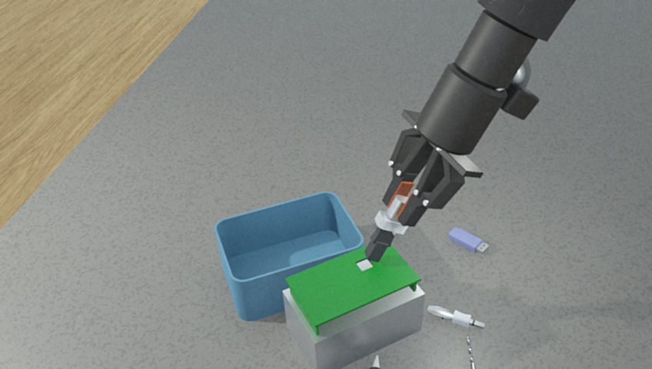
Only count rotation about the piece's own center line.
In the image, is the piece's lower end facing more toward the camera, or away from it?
Away

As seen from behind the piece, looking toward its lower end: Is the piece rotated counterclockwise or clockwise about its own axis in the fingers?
Clockwise

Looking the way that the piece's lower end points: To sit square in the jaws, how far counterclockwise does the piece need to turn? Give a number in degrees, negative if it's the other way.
17.9

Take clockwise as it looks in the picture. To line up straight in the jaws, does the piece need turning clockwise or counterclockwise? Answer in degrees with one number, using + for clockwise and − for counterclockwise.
-17.9

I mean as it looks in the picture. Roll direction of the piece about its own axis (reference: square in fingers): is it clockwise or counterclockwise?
Clockwise
